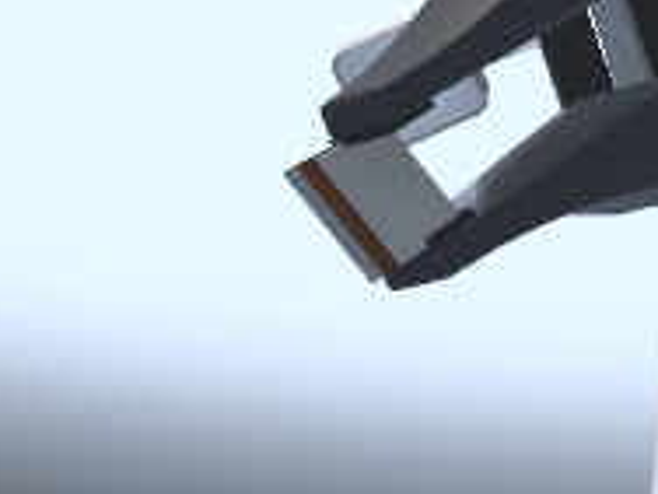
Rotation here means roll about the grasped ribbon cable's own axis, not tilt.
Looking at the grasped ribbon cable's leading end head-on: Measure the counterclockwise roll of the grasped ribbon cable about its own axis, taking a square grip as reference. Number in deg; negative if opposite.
23

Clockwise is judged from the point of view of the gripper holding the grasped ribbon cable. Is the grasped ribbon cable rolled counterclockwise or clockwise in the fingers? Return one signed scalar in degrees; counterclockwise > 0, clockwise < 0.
-23

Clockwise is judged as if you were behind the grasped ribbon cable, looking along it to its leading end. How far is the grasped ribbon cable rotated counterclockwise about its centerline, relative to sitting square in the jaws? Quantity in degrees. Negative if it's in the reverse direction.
-23

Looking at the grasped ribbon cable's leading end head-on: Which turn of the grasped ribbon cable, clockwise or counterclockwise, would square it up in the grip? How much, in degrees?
Clockwise, 23 deg
